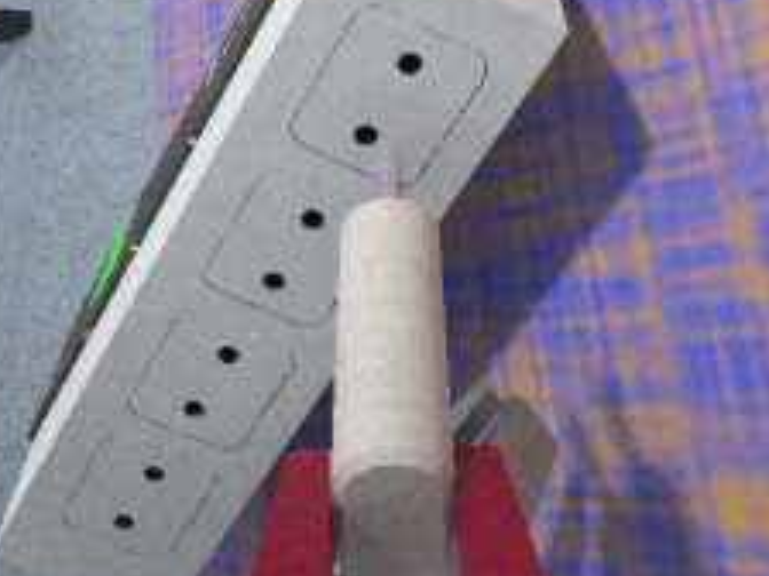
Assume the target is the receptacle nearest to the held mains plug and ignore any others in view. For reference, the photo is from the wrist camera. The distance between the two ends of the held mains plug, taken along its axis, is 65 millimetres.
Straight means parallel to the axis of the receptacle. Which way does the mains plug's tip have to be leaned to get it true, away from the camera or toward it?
Away
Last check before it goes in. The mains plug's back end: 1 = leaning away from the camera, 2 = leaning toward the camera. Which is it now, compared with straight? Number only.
1
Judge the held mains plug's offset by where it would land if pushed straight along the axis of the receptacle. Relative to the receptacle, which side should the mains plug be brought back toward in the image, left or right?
Left
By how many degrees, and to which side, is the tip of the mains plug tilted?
2° to the left
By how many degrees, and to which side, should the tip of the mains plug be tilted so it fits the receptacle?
2° to the right
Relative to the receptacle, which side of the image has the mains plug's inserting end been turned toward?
Left
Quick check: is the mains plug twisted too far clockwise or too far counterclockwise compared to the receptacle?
counterclockwise
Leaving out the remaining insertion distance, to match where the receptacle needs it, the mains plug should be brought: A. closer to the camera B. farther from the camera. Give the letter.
A
